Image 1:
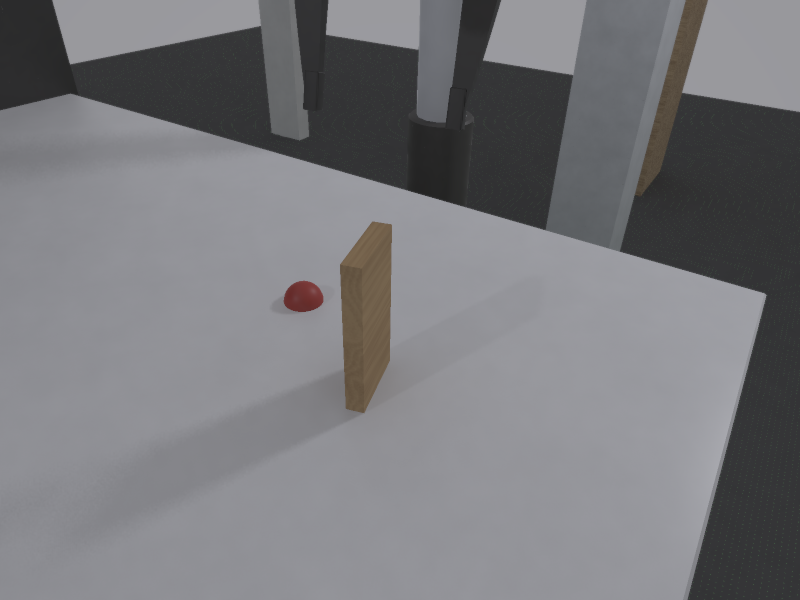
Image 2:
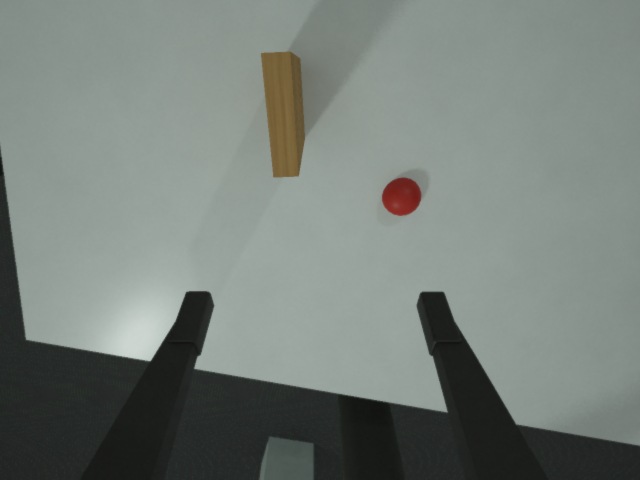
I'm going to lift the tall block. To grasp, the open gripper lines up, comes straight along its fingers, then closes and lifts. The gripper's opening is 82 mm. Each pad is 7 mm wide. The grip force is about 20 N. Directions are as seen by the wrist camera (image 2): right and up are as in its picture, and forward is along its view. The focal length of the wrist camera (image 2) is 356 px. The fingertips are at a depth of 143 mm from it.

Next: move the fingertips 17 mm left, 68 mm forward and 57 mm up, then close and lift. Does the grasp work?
No
